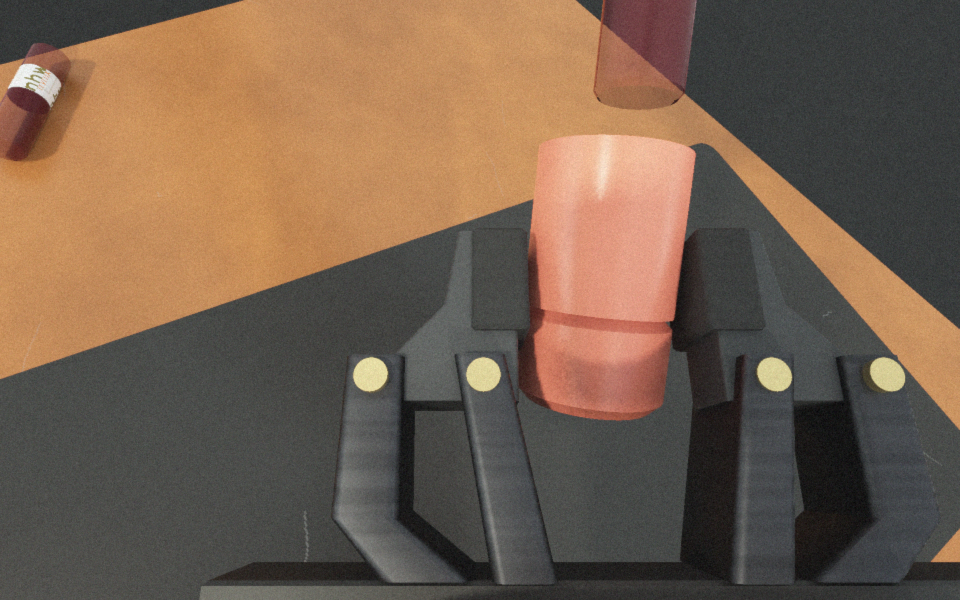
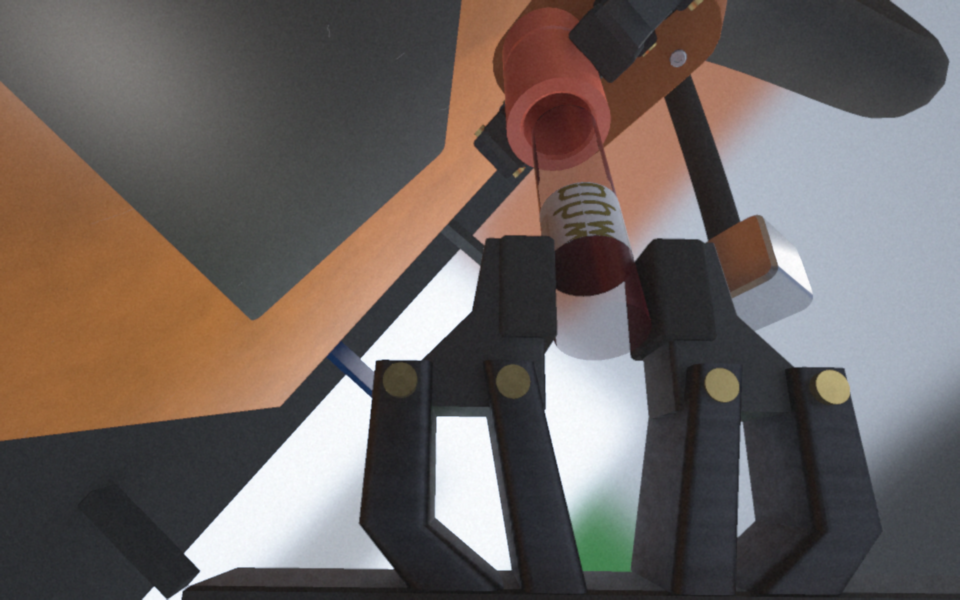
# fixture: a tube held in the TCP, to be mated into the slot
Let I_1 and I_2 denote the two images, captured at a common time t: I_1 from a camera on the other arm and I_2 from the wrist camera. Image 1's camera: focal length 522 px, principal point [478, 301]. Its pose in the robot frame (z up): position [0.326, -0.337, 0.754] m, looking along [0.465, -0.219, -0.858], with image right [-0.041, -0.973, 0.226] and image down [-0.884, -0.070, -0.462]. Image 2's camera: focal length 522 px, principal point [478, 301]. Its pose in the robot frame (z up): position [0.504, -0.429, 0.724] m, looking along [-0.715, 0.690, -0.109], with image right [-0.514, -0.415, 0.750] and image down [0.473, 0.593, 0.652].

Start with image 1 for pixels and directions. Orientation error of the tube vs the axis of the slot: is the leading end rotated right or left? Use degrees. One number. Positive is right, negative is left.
0

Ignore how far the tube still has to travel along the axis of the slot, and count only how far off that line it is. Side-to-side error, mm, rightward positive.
3 mm

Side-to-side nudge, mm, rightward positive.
-3 mm

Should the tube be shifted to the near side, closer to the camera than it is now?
Yes

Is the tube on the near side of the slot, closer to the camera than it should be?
No

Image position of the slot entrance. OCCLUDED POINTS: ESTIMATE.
[614, 152]

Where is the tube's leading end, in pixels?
[637, 98]

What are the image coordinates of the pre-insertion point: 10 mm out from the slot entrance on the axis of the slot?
[621, 89]

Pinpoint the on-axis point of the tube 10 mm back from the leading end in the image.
[644, 35]

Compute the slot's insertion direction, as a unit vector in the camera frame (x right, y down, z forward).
[-0.09, 0.99, 0.10]

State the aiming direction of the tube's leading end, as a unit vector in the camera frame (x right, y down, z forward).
[-0.09, 0.99, 0.10]

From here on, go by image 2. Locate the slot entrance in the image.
[558, 127]

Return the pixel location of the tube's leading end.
[563, 133]

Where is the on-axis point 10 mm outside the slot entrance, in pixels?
[562, 151]

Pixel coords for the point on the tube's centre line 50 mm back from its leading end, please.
[596, 307]

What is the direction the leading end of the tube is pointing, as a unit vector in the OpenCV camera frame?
[0.00, -0.76, 0.65]

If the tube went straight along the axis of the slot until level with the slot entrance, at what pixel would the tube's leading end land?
[559, 110]

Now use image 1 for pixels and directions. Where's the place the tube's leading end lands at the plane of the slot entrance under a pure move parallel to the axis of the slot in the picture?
[630, 157]

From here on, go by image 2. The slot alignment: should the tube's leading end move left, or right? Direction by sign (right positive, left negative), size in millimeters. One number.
-1
